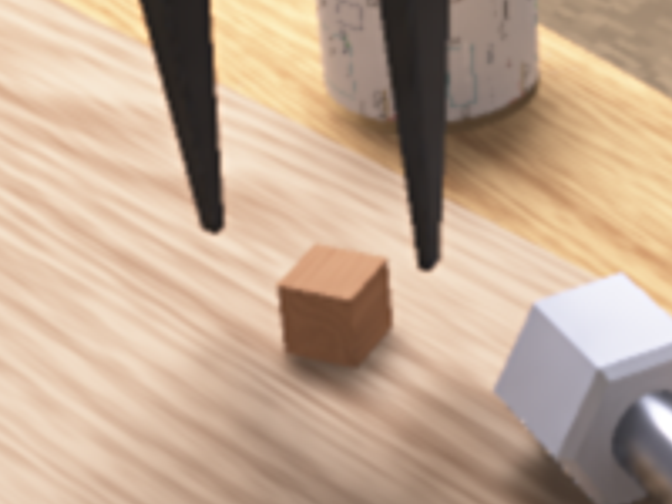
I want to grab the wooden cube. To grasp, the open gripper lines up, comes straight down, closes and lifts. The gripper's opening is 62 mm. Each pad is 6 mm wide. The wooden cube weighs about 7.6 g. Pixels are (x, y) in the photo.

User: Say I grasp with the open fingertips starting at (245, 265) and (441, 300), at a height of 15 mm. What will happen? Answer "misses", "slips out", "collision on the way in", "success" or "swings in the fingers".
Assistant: success
